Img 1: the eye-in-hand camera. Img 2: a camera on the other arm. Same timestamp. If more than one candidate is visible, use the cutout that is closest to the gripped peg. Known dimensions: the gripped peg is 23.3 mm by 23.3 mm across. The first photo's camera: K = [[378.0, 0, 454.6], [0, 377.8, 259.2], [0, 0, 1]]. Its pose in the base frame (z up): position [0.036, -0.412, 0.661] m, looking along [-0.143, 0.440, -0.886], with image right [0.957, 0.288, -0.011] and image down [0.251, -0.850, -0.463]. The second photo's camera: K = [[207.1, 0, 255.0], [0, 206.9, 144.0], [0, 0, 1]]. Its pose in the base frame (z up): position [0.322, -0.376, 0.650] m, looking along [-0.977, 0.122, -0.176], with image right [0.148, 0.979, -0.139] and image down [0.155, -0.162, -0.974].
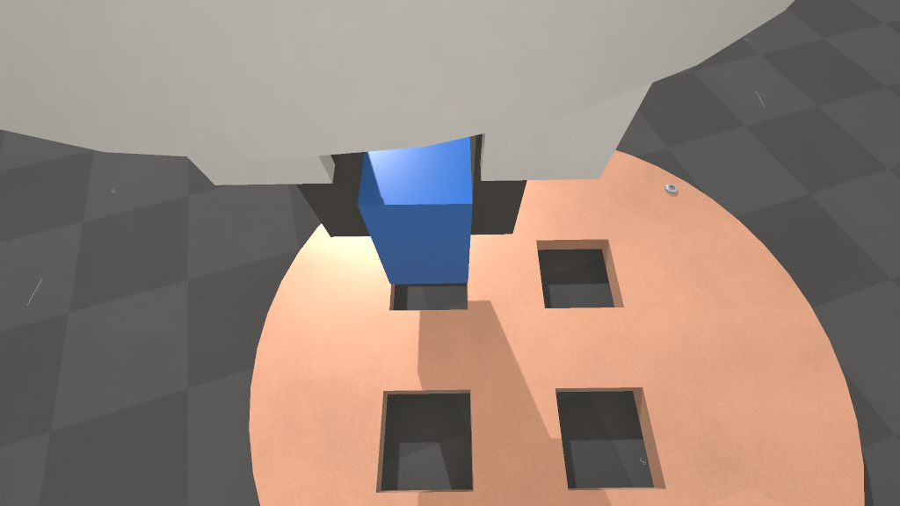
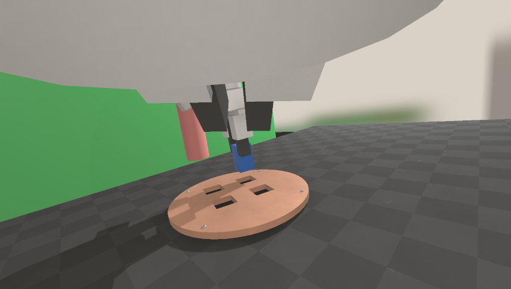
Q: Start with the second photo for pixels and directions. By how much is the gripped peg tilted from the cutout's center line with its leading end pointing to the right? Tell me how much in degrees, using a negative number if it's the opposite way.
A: +1
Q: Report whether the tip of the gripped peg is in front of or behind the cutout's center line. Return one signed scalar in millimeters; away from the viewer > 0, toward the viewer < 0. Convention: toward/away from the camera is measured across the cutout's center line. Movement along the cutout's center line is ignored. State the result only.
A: -1.0
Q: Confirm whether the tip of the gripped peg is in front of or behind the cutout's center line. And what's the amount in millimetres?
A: 1.0 mm in front
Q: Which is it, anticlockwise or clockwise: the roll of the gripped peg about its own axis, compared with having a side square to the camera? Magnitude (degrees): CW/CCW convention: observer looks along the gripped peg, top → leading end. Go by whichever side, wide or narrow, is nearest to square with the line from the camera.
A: Unclear from this view: probably between 13° anticlockwise and 45° anticlockwise. A closer look or another angle would help.
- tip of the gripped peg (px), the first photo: (429, 249)
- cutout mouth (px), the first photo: (429, 274)
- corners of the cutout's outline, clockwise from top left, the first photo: (394, 242), (466, 241), (468, 309), (389, 310)
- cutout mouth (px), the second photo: (245, 179)
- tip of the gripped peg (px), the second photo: (244, 169)
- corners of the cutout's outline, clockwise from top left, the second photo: (235, 179), (249, 175), (257, 179), (241, 184)
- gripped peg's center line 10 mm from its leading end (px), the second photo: (243, 163)
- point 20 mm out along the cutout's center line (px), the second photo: (243, 167)
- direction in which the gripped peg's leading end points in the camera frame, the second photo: [0.15, 0.97, 0.18]
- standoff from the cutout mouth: 17.2 mm
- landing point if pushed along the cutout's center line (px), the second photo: (246, 179)
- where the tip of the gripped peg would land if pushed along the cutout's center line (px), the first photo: (433, 273)
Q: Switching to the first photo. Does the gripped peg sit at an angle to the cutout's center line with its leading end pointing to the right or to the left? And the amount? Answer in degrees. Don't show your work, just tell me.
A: 0°
